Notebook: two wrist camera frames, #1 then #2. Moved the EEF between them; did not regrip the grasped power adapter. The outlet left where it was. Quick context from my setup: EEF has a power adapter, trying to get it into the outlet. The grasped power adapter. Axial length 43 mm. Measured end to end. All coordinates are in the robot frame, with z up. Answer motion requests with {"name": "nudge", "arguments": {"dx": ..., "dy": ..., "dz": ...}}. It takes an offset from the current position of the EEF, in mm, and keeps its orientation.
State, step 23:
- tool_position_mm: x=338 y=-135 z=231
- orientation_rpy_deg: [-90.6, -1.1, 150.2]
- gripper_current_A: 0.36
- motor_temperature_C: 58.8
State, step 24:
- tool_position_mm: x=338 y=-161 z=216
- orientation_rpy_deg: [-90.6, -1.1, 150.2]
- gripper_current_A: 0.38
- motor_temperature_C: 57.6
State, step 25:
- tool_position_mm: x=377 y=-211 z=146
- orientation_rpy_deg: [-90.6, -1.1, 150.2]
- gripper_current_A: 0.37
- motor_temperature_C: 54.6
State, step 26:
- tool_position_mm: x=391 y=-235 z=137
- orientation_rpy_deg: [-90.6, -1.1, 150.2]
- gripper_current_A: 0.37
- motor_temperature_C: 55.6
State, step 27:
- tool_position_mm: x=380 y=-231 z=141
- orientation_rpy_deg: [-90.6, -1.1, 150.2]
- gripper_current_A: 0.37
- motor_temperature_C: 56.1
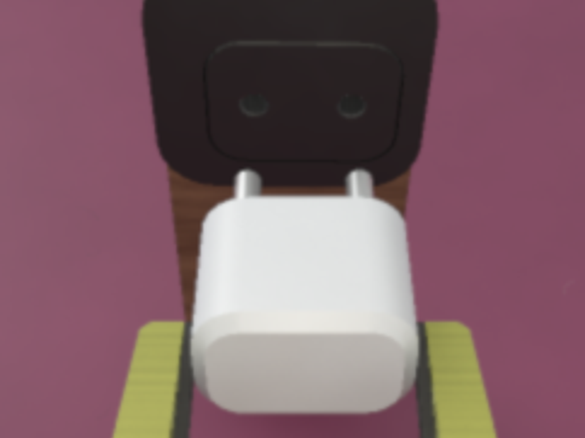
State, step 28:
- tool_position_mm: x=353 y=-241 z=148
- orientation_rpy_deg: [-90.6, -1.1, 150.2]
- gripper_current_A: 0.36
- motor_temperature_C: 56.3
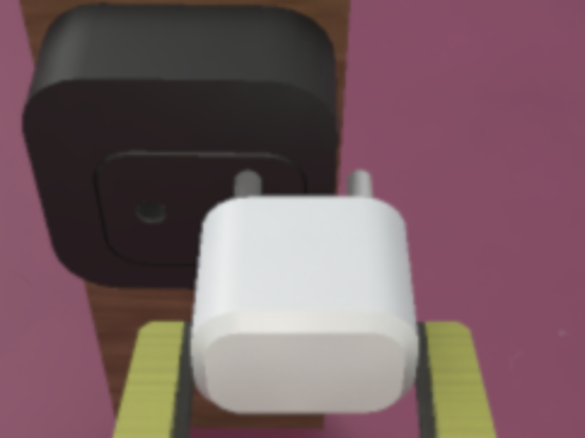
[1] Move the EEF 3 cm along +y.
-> {"name": "nudge", "arguments": {"dx": 0, "dy": 30, "dz": 0}}
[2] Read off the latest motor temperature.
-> 56.3 C
